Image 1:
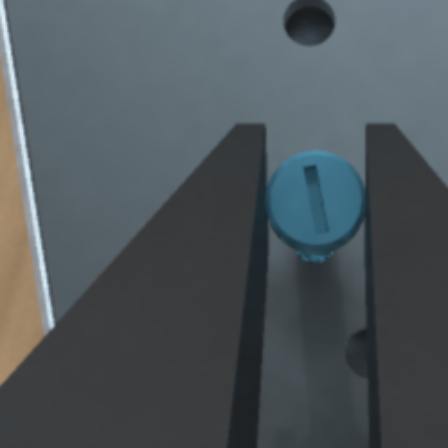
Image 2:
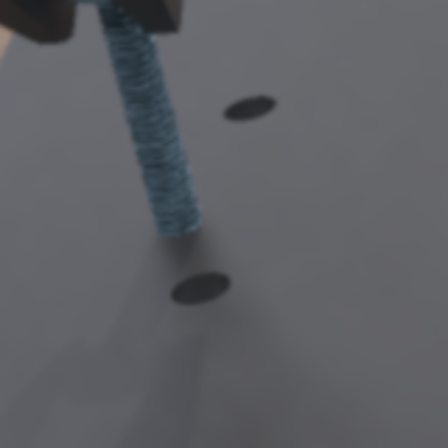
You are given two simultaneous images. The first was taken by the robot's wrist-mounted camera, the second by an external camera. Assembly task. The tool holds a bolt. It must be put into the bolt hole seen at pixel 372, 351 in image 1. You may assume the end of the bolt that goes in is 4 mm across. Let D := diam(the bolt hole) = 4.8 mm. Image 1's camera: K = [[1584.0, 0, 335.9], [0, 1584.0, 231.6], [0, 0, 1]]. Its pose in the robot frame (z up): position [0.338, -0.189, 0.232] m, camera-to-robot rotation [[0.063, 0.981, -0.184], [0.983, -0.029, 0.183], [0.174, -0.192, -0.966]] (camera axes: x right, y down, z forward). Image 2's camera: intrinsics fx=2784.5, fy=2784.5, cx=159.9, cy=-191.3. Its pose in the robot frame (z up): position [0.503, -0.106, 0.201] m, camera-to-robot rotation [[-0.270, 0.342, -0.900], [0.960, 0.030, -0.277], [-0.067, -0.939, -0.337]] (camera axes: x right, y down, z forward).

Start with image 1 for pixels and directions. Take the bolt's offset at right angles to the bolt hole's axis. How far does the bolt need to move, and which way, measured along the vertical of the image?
9.9 mm toward the bottom

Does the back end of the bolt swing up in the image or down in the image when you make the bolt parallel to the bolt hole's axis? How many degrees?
up, 2 degrees

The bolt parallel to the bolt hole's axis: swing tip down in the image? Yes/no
yes

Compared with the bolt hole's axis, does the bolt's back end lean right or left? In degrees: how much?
right, 1 degree
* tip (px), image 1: (314, 241)
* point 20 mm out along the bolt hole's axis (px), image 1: (377, 328)
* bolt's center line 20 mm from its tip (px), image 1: (315, 208)
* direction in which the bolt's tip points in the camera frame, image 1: [-0.02, 0.13, 0.99]
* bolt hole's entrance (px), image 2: (200, 288)
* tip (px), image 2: (179, 224)
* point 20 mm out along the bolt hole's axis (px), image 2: (137, 54)
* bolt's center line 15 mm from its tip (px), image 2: (135, 60)
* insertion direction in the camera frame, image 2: [0.24, 0.92, 0.30]
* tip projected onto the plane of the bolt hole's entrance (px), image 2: (180, 227)
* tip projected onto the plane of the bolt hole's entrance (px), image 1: (314, 241)
